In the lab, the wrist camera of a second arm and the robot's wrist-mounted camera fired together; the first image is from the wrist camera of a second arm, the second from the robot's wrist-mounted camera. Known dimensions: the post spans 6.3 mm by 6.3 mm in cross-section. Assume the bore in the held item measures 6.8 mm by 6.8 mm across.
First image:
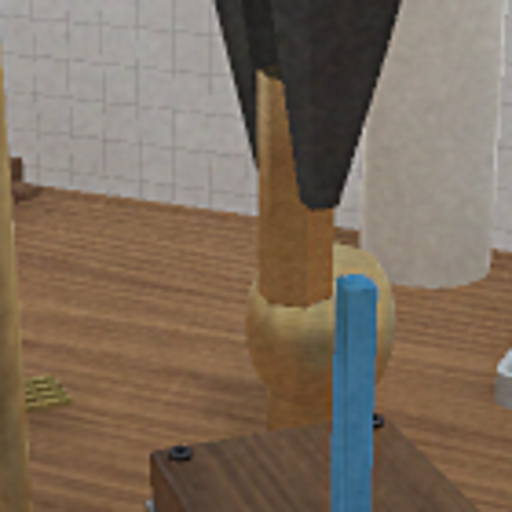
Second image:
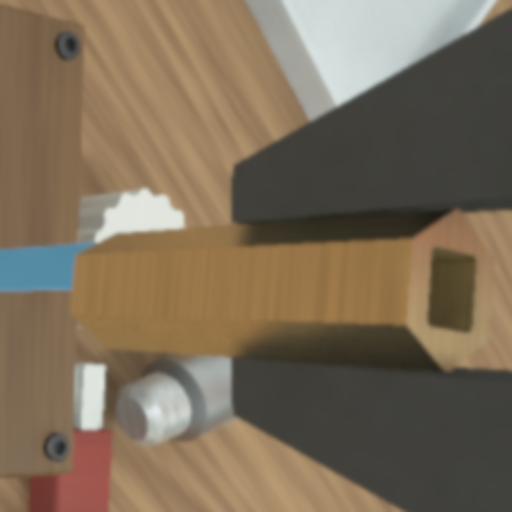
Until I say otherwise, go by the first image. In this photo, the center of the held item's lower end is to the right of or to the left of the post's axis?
left
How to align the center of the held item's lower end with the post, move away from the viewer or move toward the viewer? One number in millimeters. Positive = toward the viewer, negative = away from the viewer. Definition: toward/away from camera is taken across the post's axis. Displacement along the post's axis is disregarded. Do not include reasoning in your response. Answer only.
-10
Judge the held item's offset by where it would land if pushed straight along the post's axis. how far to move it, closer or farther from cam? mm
farther, 10 mm
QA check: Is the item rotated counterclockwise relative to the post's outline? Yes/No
No
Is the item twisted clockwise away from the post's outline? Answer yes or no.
Yes
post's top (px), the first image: (356, 278)
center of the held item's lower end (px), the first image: (294, 294)
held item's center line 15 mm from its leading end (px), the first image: (295, 217)
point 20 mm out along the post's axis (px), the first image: (359, 177)
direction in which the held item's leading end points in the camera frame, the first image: [0.00, 0.94, 0.34]
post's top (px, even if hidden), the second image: (191, 261)
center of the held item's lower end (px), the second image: (109, 290)
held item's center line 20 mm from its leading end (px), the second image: (242, 290)
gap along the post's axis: 0 mm
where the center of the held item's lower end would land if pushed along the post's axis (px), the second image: (107, 290)
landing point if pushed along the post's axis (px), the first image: (294, 295)
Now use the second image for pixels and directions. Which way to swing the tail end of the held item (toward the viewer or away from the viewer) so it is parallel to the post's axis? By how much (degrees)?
1° away
